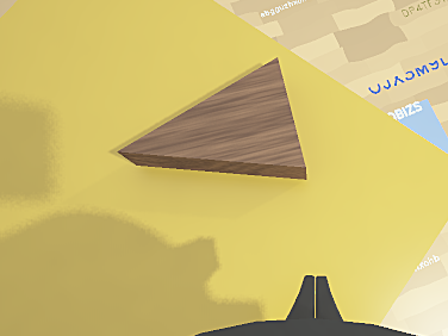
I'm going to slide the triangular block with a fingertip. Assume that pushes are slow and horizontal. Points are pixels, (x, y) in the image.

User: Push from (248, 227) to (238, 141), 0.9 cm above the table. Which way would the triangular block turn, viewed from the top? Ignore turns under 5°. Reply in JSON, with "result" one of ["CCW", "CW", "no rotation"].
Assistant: {"result": "no rotation"}
